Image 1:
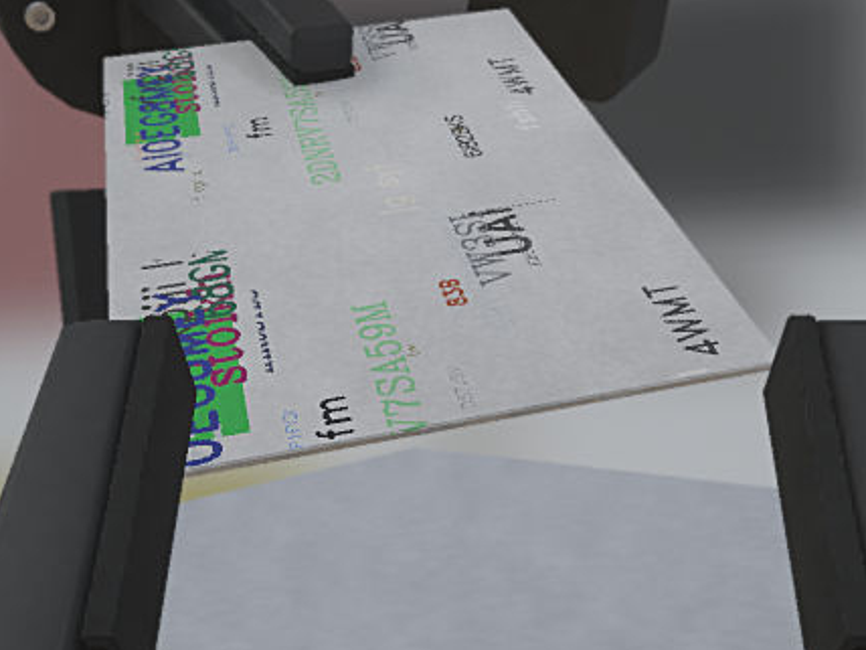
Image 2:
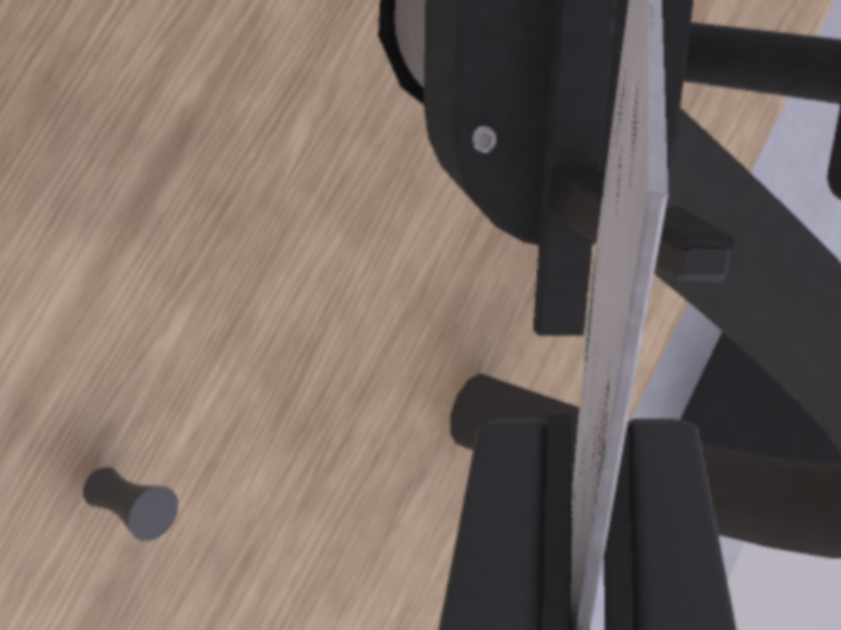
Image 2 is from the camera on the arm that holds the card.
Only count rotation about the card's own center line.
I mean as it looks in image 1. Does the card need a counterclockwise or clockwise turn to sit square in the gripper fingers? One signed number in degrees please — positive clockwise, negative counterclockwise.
+7
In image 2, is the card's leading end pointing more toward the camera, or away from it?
Away
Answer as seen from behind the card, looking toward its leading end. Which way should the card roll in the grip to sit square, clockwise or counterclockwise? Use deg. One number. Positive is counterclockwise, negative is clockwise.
+7
